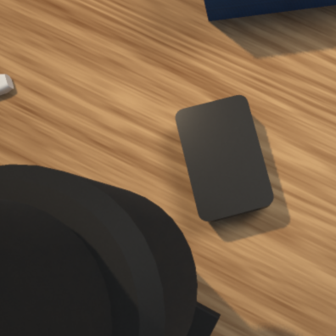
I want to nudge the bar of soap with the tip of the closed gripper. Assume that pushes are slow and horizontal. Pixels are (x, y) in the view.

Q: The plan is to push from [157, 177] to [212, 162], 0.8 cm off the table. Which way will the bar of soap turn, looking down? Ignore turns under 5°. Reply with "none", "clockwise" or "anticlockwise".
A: none
